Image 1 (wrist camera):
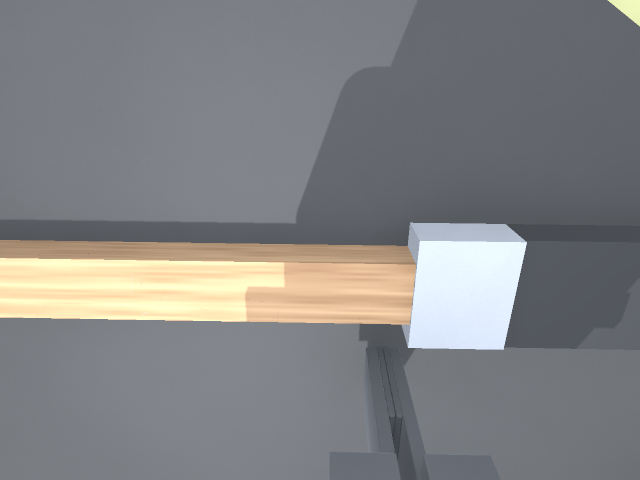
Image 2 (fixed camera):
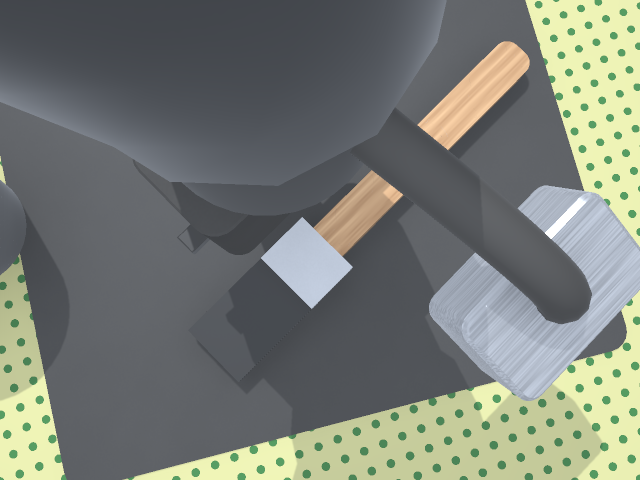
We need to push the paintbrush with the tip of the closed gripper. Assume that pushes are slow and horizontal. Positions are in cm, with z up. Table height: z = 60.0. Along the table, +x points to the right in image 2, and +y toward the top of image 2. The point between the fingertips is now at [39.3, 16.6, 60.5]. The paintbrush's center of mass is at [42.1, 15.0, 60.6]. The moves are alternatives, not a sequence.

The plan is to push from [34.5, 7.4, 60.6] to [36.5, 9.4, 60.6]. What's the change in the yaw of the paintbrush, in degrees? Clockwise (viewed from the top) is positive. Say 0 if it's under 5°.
0

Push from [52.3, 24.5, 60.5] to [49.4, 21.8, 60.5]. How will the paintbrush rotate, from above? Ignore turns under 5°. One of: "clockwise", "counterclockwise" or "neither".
neither

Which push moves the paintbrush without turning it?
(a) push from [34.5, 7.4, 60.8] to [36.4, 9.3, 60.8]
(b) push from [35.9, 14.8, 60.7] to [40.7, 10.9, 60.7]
(a)

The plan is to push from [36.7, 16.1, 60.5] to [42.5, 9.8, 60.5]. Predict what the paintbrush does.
It slides, and turns counterclockwise by about 35° (seen from above).

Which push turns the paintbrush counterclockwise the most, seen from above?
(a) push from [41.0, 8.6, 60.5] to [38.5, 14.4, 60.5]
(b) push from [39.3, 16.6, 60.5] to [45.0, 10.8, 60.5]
(b)

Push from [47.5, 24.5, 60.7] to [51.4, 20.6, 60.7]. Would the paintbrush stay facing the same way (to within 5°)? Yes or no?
No
